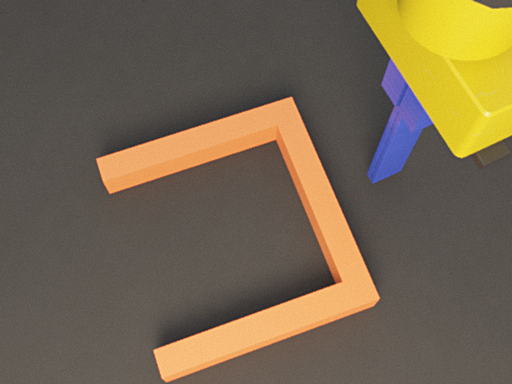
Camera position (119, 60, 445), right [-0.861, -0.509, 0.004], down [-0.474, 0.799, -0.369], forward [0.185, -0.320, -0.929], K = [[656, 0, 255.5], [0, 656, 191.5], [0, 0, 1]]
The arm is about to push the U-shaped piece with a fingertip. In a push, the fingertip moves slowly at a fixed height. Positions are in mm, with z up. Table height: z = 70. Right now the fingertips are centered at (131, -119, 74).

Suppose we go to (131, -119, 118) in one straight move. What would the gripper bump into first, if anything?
Nothing
